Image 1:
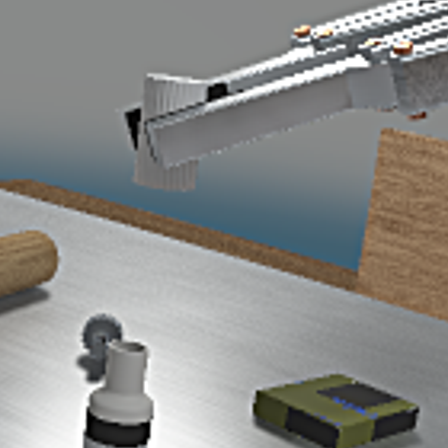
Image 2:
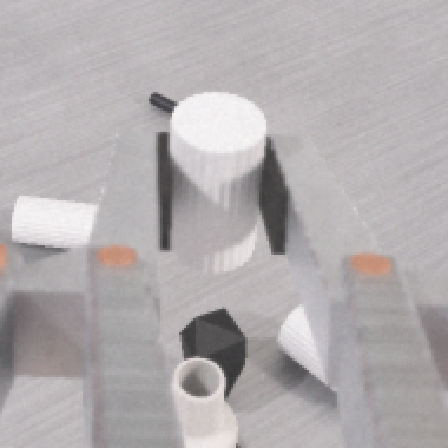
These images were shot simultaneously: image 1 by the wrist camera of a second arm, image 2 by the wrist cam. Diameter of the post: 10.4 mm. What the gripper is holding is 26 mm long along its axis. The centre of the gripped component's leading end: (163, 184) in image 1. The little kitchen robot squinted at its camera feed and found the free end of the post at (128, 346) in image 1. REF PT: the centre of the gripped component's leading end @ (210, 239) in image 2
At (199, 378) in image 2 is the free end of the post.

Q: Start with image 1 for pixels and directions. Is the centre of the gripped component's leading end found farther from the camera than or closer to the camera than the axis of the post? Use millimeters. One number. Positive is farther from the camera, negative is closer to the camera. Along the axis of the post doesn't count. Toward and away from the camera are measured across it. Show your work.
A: Image 1: bottom at (163, 184), post at (128, 346)
Image 2: bottom at (210, 239), post at (199, 378)
Let g be the gap along the axis, d the offset away from image 1's camera, and s the offset to the right in image 1
s ≈ 3.4 mm
In image 1 it looks 40.4 mm out along the axis: 0.96 g + 0.29 d = 40.4
In image 2 it looks 0.4 mm across the axis (right is positive): 0.98 d - 0.22 s = 0.4
Solving: g = 41.7 mm, d = 1.2 mm
=> +1.2
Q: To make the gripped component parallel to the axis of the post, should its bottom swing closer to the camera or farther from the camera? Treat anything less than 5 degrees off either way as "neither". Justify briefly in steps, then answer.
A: If it were straight, the gripped component would be seen about 81° from end-on
It's seen about 81° from end-on
Its back end leans 81 - 81 = 0°
=> neither
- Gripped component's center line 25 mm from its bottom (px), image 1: (175, 84)
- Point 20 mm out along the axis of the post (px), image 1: (139, 270)
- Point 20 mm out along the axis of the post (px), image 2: (203, 309)
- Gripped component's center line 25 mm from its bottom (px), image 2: (218, 127)
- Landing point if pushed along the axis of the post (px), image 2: (200, 394)
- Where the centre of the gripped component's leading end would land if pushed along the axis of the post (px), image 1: (142, 346)
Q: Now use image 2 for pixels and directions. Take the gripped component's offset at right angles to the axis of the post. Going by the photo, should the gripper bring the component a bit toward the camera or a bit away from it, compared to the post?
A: A bit away from the camera, 3.5 mm.
